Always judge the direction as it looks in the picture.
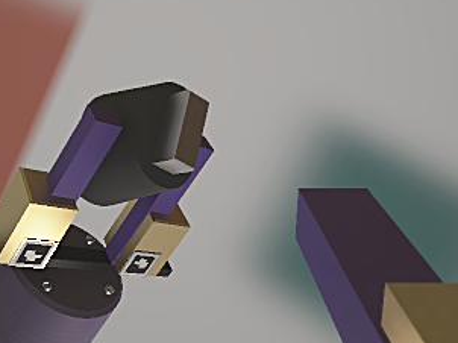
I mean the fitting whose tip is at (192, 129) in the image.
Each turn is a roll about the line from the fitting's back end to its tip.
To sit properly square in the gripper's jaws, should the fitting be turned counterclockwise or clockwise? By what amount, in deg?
Counterclockwise, 12.7°
